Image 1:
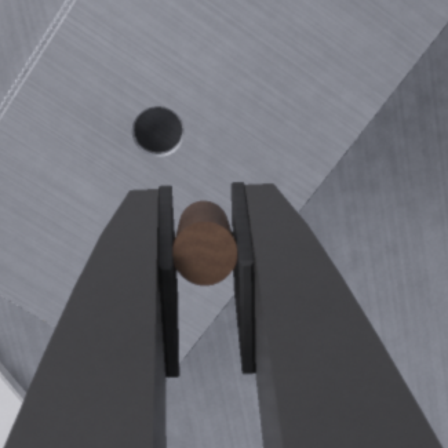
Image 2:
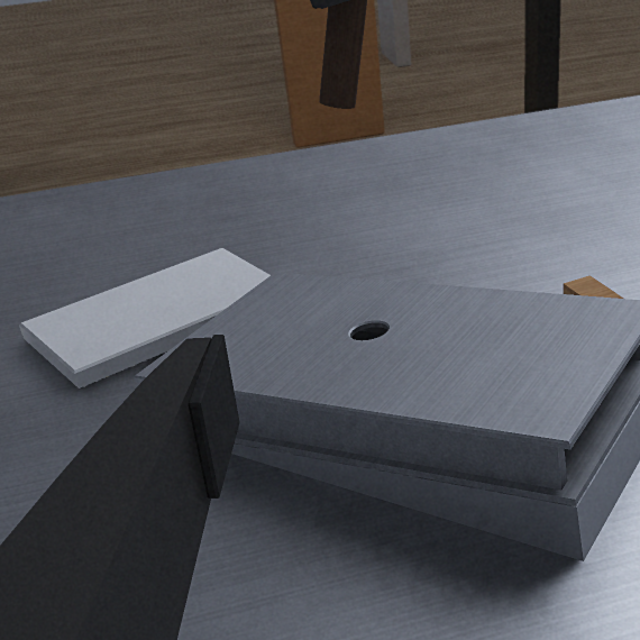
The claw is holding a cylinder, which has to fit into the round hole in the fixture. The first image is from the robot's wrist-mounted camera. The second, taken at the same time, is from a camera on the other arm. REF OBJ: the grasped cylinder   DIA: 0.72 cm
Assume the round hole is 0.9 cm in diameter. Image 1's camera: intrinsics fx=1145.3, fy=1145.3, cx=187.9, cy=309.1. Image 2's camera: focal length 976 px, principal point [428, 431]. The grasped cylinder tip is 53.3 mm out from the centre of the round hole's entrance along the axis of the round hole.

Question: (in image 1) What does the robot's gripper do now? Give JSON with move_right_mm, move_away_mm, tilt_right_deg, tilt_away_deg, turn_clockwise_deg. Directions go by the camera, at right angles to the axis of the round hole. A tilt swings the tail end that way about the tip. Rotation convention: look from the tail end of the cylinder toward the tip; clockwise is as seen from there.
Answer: {"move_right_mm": -7.2, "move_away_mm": 3.5, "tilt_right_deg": 1, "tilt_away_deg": 18, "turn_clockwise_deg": 0}

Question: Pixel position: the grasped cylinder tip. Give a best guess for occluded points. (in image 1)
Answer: [203, 225]

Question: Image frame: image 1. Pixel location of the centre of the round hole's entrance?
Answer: [158, 131]

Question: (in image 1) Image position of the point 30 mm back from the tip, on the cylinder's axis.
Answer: [204, 247]

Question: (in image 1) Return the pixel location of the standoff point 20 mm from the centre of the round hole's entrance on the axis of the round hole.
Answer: [156, 168]

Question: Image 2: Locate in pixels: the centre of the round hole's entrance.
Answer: [368, 330]

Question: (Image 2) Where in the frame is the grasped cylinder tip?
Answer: [337, 104]

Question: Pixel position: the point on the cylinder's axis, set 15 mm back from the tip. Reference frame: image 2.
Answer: [345, 23]

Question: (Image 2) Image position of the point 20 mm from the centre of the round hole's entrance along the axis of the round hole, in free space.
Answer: [351, 250]

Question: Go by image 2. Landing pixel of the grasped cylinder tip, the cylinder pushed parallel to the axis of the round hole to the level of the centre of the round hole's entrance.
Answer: [386, 341]

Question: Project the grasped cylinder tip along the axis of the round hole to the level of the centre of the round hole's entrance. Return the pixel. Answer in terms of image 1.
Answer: [197, 113]
